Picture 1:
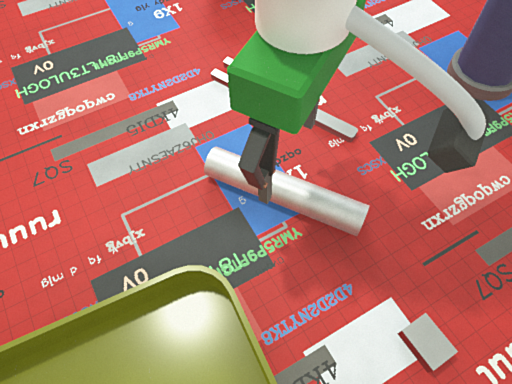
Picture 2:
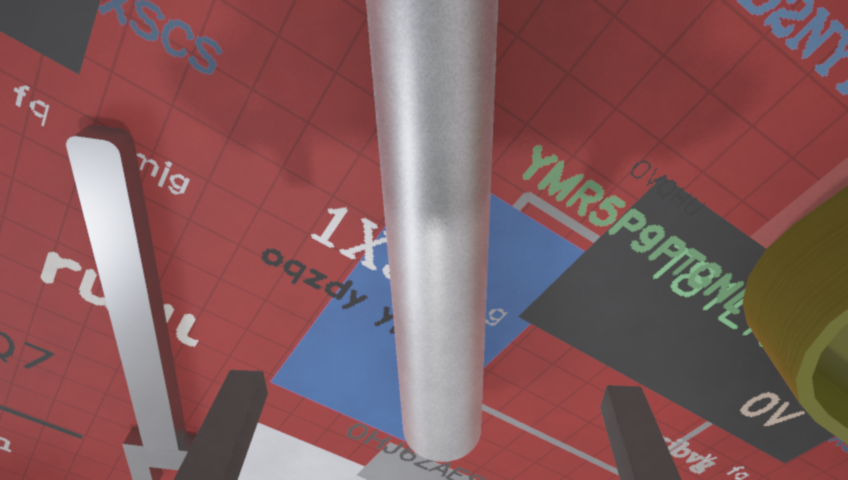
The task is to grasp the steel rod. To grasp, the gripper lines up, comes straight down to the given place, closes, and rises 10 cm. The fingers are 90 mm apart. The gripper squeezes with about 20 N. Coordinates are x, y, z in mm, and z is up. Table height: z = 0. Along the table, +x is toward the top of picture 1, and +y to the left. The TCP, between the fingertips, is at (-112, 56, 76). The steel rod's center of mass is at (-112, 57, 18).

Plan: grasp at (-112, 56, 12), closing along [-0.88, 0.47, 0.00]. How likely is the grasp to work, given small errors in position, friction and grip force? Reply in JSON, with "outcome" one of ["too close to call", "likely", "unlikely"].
{"outcome": "likely"}
